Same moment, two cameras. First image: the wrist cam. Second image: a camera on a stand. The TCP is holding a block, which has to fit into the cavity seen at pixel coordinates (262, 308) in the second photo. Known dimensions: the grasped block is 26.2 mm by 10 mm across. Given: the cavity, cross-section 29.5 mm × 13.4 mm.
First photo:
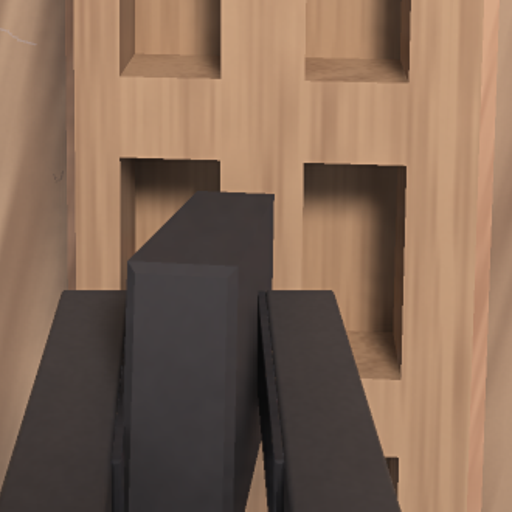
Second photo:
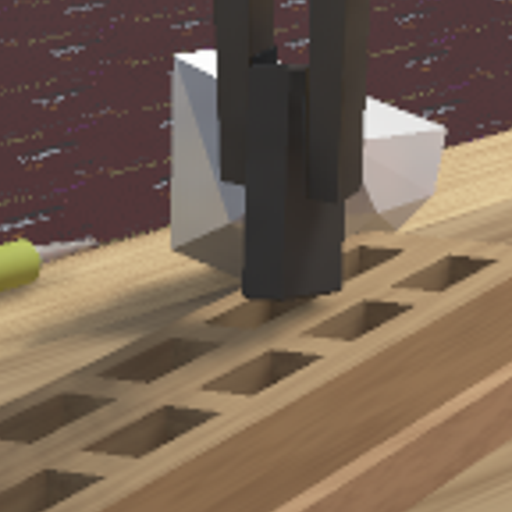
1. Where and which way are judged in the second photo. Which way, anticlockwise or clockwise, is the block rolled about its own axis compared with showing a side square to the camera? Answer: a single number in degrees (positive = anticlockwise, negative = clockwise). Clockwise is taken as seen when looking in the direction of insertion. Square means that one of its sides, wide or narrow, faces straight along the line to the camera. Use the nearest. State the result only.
-30
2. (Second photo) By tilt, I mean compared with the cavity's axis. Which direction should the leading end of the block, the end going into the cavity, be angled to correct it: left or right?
right
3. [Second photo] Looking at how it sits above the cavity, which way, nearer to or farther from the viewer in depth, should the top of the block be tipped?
Toward the viewer
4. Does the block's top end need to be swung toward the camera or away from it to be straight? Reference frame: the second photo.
The top end needs to be swung toward the camera.
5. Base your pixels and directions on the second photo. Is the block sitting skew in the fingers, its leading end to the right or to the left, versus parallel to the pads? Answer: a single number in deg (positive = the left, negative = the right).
-7
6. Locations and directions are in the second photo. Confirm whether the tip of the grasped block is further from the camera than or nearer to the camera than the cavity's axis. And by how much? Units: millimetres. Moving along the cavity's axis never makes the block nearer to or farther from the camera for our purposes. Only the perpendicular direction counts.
6.1 mm nearer
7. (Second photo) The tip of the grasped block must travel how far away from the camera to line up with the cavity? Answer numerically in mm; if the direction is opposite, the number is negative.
6.1
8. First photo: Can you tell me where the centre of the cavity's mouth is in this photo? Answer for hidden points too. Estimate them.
(169, 265)
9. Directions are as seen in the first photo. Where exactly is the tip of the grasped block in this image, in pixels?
(234, 292)
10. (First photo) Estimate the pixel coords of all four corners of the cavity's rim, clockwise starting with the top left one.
(119, 157), (220, 160), (218, 372), (120, 367)
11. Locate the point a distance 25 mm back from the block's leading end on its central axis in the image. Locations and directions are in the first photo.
(212, 340)
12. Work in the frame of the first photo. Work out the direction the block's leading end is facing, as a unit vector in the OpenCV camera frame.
[0.13, 0.06, 0.99]
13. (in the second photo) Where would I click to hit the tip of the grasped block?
(292, 296)
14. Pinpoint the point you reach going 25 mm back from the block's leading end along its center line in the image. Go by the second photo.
(296, 184)
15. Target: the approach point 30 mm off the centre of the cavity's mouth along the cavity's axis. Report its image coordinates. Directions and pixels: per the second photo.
(258, 179)
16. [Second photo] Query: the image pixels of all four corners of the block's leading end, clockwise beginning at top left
(247, 299), (304, 291), (336, 293), (280, 301)
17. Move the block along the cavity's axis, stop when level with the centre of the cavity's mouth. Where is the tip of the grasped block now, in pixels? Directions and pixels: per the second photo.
(293, 314)
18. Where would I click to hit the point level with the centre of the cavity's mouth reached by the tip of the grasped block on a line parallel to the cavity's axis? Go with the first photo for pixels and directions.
(236, 280)
